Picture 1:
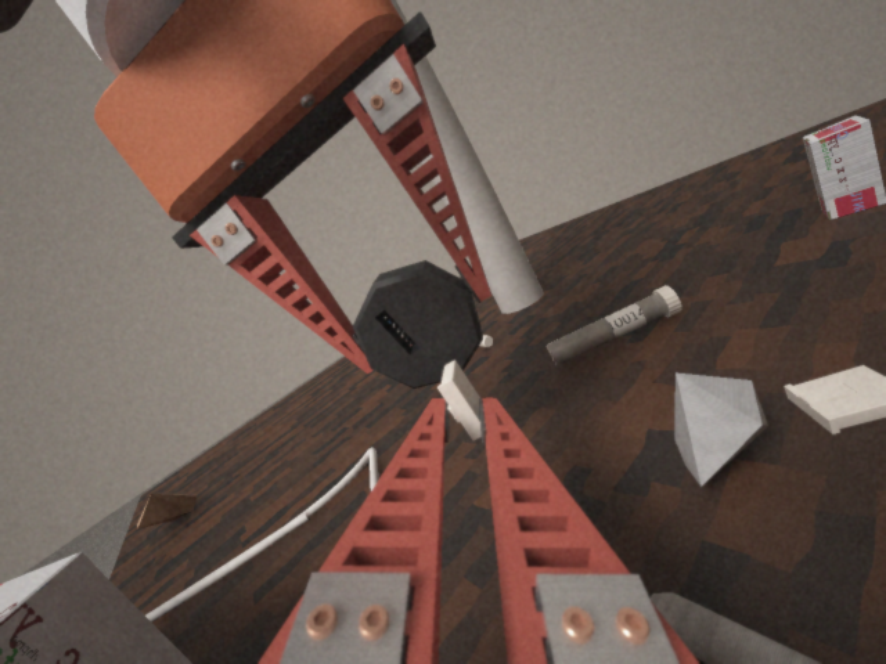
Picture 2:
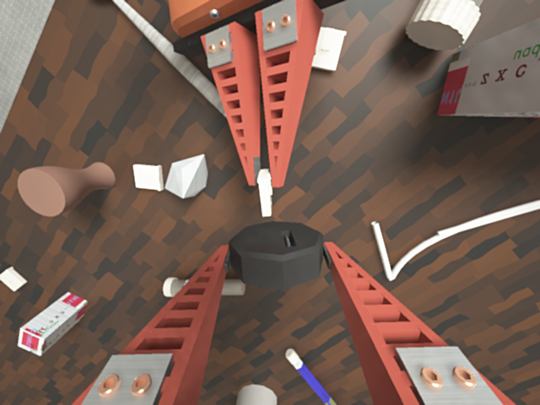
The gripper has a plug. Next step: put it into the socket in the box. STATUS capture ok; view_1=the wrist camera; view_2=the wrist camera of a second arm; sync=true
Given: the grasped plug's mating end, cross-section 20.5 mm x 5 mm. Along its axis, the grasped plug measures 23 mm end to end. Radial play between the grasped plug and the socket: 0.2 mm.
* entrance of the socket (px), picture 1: [397, 333]
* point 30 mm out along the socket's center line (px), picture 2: [286, 180]
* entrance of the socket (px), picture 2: [288, 238]
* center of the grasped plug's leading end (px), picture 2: [267, 209]
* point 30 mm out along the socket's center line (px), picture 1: [384, 370]
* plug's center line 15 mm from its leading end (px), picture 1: [463, 400]
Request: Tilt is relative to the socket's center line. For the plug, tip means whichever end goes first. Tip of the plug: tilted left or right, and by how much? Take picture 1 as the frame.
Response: Right by 3.4°
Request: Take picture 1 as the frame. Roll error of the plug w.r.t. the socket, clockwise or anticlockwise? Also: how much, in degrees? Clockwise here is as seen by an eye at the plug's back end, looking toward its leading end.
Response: clockwise, 6.4 deg
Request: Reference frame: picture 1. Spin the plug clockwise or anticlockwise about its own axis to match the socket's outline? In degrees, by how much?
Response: anticlockwise, 6.4 deg
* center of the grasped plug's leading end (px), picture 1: [463, 384]
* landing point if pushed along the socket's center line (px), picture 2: [267, 220]
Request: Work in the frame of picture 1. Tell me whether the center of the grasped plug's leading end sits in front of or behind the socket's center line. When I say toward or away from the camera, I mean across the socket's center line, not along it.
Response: behind
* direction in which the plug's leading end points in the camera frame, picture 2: [0.10, 0.92, 0.38]
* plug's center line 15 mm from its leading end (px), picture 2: [264, 187]
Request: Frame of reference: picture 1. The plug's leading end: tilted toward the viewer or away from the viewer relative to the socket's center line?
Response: away
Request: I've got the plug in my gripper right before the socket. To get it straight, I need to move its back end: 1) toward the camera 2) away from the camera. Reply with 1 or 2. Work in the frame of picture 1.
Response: 2
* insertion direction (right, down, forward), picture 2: [0.04, 0.97, 0.24]
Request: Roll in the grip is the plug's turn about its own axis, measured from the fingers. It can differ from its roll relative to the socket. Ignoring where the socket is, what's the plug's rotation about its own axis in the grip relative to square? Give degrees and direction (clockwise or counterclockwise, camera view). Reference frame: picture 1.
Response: 31.3° counterclockwise
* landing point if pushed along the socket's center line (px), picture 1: [463, 374]
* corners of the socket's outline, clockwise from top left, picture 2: [280, 231], [290, 230], [297, 246], [286, 246]
